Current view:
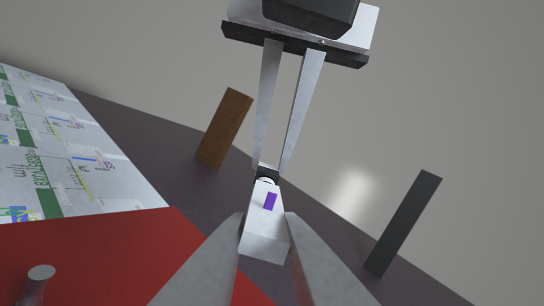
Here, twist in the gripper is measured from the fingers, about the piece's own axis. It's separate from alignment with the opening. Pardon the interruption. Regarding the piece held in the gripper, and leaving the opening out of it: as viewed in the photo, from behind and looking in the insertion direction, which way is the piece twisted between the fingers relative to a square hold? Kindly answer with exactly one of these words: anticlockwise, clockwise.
clockwise

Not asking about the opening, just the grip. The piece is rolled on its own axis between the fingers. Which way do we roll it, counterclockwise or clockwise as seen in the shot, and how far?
Counterclockwise, 17°

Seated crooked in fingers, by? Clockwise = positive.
+17°
